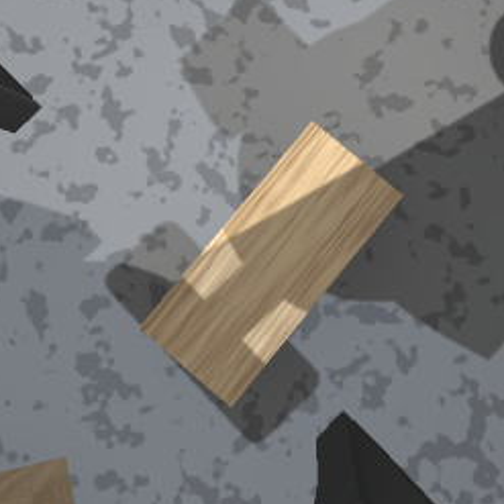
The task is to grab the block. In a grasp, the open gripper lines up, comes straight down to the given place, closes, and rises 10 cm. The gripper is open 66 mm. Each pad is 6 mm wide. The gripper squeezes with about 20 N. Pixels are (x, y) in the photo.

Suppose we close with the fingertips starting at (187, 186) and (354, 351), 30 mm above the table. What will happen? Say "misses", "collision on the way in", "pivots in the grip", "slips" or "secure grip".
misses
